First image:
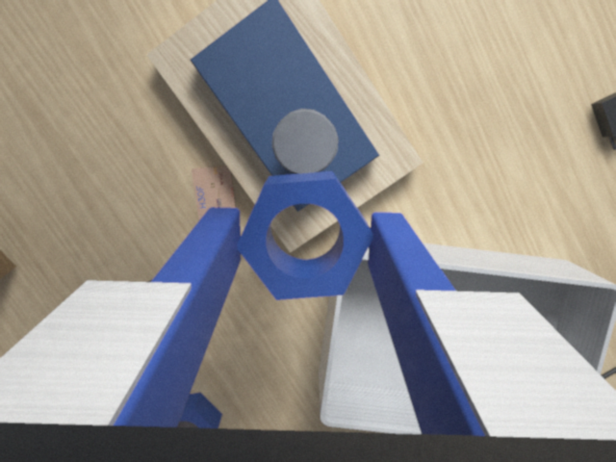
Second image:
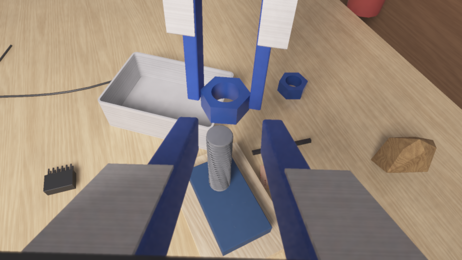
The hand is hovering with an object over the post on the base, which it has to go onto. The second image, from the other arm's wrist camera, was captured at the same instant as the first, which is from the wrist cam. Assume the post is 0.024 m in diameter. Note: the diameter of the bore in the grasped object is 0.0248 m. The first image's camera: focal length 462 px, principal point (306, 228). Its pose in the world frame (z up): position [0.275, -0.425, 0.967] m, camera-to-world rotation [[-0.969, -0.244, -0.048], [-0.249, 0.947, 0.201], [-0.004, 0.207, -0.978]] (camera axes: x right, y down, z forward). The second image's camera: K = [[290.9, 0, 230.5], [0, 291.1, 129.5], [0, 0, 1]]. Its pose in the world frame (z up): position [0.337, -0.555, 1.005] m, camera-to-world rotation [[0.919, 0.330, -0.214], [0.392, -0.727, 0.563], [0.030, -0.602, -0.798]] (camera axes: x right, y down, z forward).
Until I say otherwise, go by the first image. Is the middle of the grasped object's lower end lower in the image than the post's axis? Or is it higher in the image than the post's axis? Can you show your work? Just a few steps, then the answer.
Leading end at (305, 226), post at (305, 143)
Gap along the axis ≈ 2.2 mm
Pushed straight on, it lands at (305, 225)
Its miss has a component of 82.0 px down in the image
Scale that way ≈ 2.77 px/mm
Offset = 82.0 / 2.77 = 29.6 mm
Final answer: Lower
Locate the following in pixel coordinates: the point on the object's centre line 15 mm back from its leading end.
(305, 237)
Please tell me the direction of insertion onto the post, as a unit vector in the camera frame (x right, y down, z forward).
[0.00, -0.21, 0.98]
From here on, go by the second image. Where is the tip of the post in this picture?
(219, 135)
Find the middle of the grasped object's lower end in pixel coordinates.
(225, 108)
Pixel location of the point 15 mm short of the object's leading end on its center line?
(225, 96)
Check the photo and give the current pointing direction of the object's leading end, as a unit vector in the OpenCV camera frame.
[-0.04, 0.63, 0.78]
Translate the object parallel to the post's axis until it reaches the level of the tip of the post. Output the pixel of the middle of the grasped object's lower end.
(225, 109)
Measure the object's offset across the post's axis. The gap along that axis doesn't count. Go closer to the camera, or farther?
Closer.
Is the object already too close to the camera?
No
